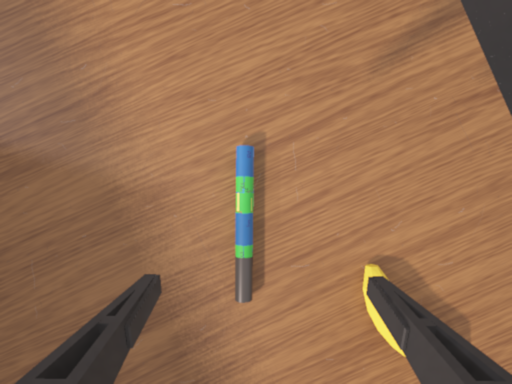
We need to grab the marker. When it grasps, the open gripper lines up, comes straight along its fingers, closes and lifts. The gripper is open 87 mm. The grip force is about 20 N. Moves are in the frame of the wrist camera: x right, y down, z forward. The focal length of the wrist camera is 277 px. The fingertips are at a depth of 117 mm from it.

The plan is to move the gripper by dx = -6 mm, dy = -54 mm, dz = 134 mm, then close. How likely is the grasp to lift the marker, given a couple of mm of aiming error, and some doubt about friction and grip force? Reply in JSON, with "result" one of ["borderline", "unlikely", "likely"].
{"result": "borderline"}

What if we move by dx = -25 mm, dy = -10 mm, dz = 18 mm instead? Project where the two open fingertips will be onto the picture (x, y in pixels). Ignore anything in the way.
(123, 249) and (301, 251)
